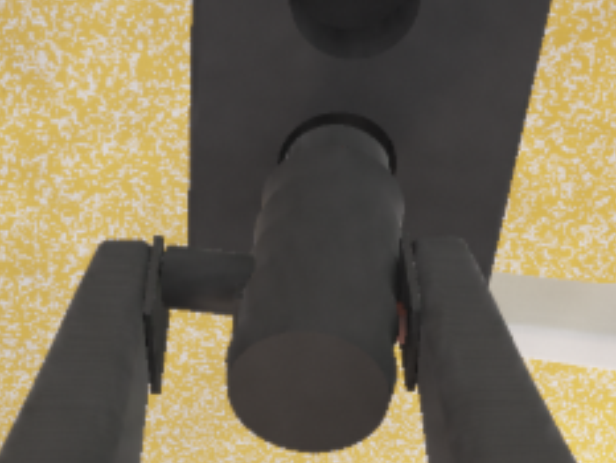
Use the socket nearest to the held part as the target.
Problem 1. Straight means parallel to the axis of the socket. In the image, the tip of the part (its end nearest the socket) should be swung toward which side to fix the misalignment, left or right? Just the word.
left
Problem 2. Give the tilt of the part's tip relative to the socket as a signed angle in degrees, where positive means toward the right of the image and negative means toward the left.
+6°
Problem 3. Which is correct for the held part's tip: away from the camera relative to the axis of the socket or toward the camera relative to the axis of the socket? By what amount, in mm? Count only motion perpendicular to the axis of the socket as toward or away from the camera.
Toward, 2 mm
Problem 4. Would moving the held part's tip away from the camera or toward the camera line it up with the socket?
Away
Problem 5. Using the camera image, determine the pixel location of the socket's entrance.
[337, 165]
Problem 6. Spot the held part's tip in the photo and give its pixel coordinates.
[337, 169]
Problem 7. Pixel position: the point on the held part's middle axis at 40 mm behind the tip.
[313, 349]
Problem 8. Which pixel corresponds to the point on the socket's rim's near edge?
[332, 112]
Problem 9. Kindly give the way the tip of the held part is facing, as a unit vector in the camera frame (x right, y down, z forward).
[0.10, -0.61, 0.79]
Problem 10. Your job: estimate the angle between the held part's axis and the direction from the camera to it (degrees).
31 degrees
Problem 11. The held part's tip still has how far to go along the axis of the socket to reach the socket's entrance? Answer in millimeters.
5 mm
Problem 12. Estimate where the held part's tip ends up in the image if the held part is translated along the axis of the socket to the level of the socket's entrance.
[335, 153]
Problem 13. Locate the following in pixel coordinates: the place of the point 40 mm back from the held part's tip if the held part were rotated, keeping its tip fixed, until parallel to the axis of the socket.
[352, 349]
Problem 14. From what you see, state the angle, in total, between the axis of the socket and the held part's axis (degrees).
6 degrees
